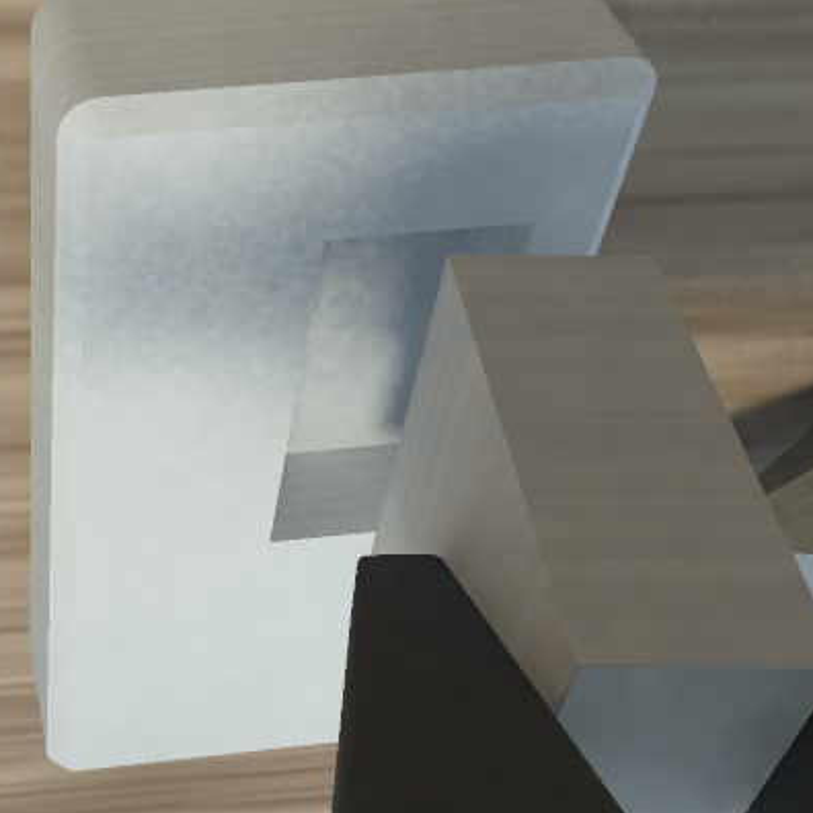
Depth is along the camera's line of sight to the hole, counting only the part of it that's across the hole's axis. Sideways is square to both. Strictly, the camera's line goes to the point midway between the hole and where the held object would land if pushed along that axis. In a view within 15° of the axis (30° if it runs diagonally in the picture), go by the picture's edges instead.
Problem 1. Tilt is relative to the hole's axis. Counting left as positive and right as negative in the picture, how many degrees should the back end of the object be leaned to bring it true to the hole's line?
-6°

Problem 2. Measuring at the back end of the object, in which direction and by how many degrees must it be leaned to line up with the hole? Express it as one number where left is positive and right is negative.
-6°

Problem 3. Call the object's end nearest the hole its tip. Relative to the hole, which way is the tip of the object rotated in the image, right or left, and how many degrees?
Right, 6 degrees

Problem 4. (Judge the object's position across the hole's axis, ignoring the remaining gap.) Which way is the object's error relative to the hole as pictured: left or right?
Right

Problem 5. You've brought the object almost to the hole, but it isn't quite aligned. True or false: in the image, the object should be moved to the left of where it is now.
True

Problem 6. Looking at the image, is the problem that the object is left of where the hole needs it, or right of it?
It's right of it.

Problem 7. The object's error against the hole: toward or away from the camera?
Toward

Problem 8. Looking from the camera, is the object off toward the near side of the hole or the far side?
Near side

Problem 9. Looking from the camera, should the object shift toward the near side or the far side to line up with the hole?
Far side

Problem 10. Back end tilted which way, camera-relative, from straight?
Toward the camera.

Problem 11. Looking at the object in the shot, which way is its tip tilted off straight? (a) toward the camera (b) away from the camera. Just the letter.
b

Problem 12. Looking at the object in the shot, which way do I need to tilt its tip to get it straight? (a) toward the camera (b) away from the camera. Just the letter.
a
